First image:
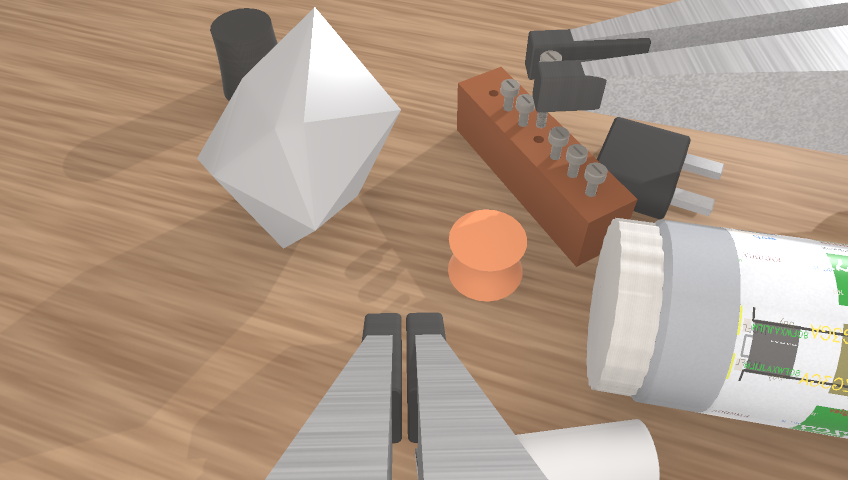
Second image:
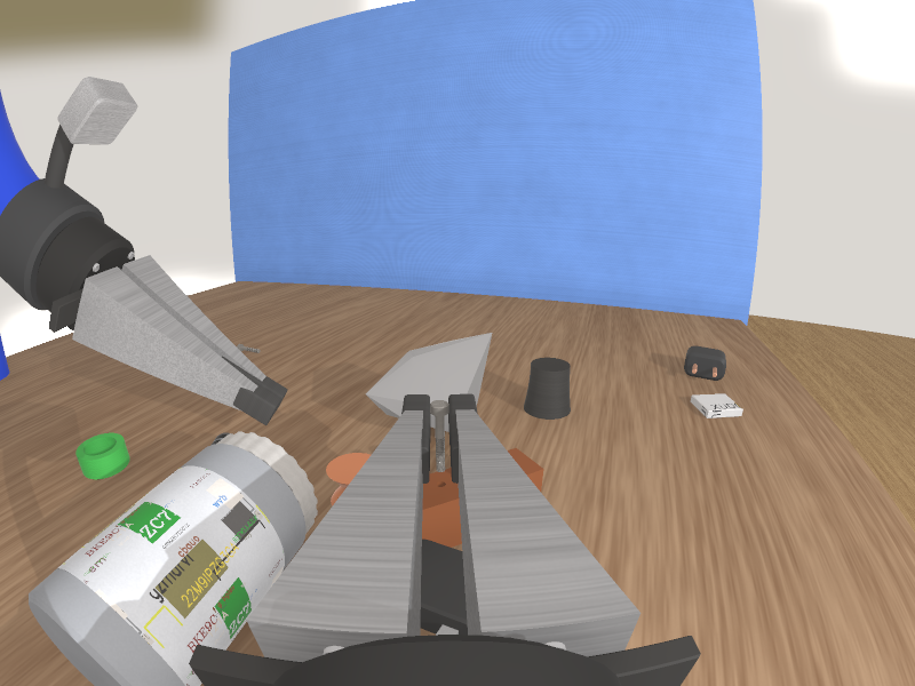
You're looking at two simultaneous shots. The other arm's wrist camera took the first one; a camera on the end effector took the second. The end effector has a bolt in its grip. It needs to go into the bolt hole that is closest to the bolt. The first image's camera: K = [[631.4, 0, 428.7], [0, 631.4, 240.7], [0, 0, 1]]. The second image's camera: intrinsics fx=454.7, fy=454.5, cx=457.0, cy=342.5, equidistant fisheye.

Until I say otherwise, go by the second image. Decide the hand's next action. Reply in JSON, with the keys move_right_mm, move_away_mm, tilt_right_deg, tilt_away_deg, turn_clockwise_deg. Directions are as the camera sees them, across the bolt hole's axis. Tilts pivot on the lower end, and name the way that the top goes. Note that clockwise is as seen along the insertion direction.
{"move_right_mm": -0.1, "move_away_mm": 0.0, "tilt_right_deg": 0, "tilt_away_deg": 0, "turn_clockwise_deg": 0}
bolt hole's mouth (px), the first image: [538, 139]
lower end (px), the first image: [540, 125]
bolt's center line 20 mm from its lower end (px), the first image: [547, 84]
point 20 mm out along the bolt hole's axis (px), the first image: [545, 100]
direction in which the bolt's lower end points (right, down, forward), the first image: [0.03, 0.61, 0.79]
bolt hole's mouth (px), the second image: [440, 484]
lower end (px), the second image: [440, 470]
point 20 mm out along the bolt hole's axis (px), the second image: [440, 445]
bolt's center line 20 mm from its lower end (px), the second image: [439, 430]
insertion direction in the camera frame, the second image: [0.00, 0.95, 0.31]
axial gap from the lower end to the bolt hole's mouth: 0.76 cm
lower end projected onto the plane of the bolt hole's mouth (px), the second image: [441, 484]
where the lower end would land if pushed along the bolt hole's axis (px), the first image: [538, 139]
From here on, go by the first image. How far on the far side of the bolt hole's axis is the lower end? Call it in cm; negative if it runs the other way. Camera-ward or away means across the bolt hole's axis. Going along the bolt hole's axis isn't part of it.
0.00
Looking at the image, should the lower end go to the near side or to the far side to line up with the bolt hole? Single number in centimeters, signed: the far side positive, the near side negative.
0.00
